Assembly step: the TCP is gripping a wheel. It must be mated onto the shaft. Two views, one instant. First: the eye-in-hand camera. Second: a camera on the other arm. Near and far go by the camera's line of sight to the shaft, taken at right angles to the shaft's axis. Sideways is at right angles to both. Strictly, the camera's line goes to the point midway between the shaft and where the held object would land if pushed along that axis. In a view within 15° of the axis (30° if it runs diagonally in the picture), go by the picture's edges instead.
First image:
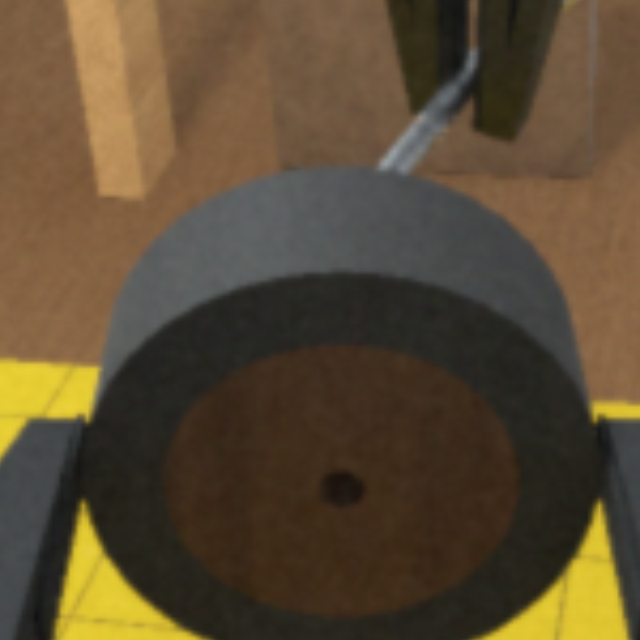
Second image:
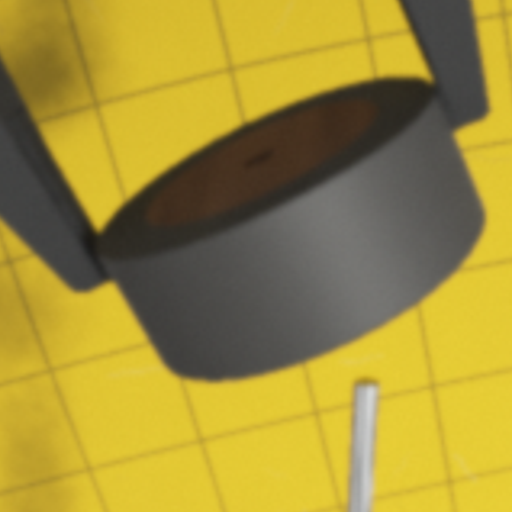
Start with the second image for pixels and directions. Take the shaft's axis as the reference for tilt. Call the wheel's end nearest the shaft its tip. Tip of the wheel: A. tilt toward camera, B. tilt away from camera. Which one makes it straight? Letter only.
A

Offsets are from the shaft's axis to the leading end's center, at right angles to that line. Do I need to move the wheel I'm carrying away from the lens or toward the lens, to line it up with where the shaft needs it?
I need to move it toward the lens.

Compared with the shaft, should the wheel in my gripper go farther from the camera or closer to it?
It should go closer to the camera.

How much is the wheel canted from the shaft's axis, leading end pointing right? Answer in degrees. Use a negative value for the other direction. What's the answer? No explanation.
26

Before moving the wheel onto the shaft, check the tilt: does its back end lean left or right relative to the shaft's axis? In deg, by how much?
26° left
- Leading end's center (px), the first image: (341, 367)
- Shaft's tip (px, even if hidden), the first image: (337, 242)
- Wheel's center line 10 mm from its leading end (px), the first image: (341, 427)
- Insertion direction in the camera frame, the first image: [0.45, -0.59, 0.68]
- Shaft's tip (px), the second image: (366, 382)
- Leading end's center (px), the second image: (320, 279)
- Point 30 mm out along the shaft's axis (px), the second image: (379, 169)
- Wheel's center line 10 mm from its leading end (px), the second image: (289, 218)
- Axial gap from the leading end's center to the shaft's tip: 13.1 mm
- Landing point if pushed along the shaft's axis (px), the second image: (317, 367)
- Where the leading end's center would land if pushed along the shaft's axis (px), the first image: (394, 293)

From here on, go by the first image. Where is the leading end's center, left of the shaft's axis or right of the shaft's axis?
Right

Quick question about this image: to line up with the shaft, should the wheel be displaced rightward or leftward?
It should be displaced leftward.
